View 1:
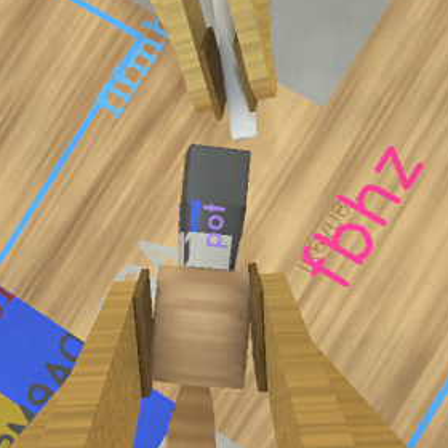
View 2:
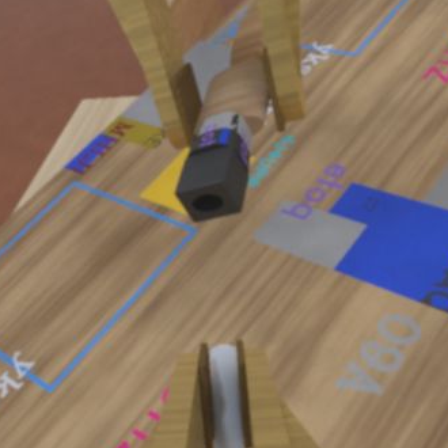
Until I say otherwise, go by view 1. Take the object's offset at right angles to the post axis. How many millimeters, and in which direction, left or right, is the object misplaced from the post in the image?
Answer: 6.2 mm, left
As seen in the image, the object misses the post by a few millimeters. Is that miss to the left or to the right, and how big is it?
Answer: To the left, 6.2 mm
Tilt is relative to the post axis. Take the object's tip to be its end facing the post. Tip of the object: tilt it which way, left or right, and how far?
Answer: 13° to the left
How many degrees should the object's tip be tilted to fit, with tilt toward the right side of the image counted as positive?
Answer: -13°
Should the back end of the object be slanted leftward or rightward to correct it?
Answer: It should be slanted rightward.
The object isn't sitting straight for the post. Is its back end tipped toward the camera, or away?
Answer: Away
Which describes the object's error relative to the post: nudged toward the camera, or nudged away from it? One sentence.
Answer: It's nudged toward the camera.
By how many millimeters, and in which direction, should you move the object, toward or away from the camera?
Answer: 34.3 mm away from the camera
